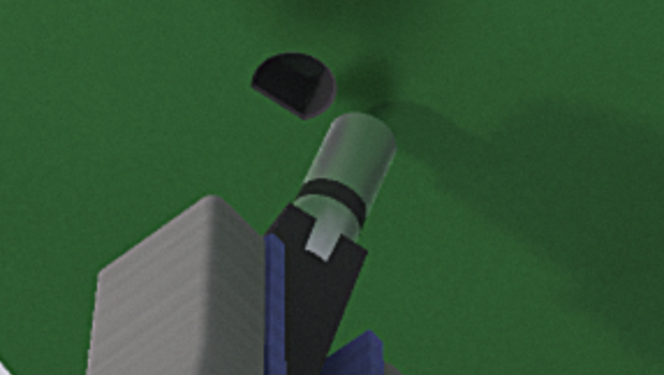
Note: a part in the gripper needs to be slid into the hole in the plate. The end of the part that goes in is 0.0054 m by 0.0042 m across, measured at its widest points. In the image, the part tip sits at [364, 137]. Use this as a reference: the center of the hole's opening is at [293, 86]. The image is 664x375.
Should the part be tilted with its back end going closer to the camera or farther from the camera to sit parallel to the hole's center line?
Closer

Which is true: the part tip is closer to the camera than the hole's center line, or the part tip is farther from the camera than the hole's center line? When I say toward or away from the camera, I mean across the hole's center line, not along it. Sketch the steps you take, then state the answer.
Tip at [364, 137], hole at [293, 86]
Gap along the axis ≈ 3.0 mm
Pushed straight in, it lands at [365, 113]
Its miss has a component of 20.5 px farther from the camera
Scale that way ≈ 10.26 px/mm
Offset = 20.5 / 10.26 = 2.0 mm
So: Farther

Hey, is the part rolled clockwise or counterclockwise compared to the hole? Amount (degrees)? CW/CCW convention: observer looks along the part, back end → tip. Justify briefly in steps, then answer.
Across its tip, its midline runs from [334, 119] to [393, 155]
Matched to the hole, that would run from [337, 116] to [390, 158]
So it's rolled about 9° counterclockwise
So: 9° counterclockwise

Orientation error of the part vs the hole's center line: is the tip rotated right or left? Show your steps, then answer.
Tip at [364, 137]
10 mm back along its center line: [321, 228]
If it were straight, that would be at [358, 222]
The difference has a component of 36.3 px left
At about 13.62 px/mm, that's 36.3 / 13.62 = 2.7 mm
Its back end leans asin(2.7 / 10) = 16° that way, so its tip points right
So: Right

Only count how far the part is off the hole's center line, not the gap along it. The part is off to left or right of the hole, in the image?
Right

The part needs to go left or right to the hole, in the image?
Left

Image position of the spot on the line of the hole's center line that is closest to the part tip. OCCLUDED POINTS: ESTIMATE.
[291, 110]
